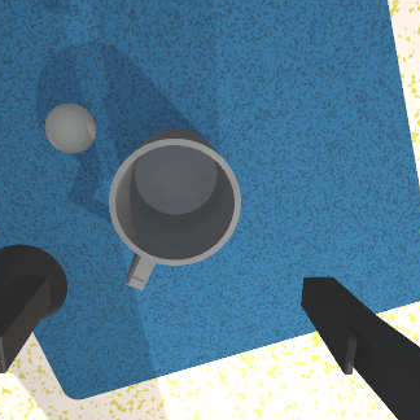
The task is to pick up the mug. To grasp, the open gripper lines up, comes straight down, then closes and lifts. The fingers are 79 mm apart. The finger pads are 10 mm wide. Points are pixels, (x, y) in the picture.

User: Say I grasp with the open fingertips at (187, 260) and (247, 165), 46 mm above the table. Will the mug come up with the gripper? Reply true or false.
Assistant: false
